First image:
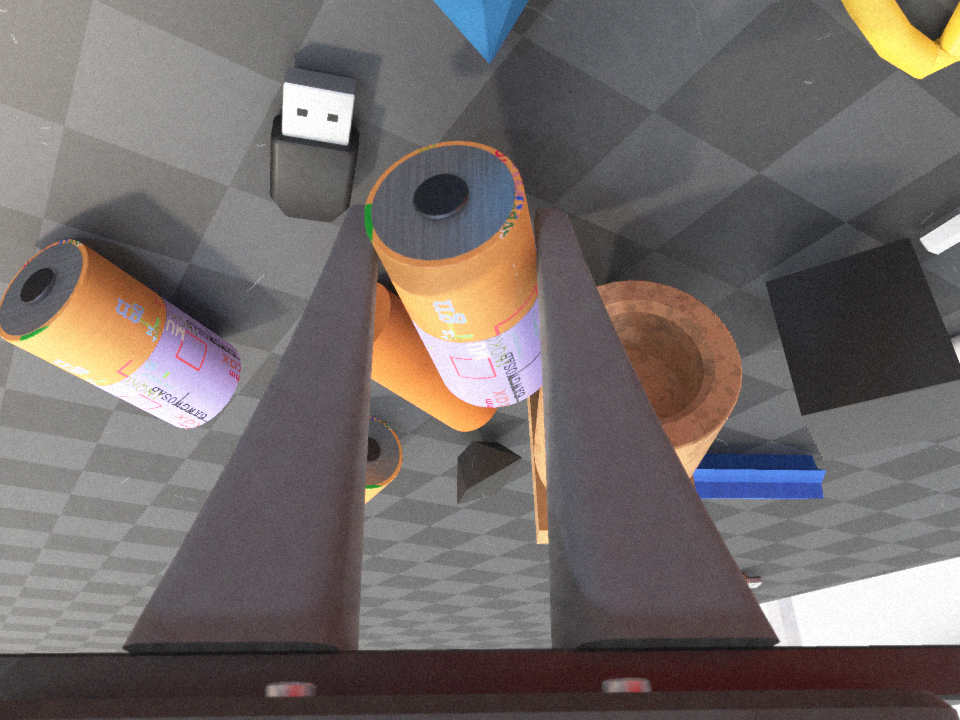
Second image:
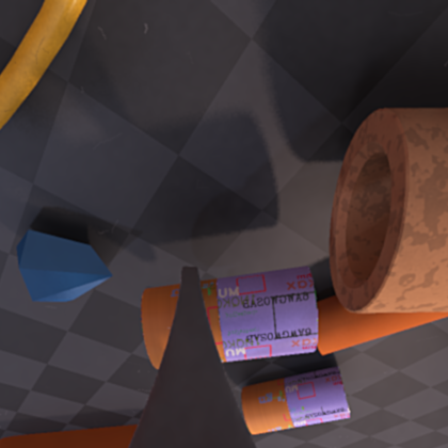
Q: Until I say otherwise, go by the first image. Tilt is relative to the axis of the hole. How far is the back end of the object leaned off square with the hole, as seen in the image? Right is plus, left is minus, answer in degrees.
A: -9°
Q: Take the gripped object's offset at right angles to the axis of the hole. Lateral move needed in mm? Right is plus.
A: 31.2 mm
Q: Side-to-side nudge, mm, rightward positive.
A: 31.2 mm
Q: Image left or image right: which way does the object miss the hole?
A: Image left
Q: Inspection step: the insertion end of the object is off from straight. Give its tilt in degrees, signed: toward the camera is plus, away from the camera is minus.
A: -2°
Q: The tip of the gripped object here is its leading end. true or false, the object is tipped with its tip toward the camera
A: false
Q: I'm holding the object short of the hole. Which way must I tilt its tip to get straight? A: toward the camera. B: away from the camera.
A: A
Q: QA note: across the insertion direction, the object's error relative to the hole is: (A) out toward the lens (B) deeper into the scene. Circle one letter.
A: A
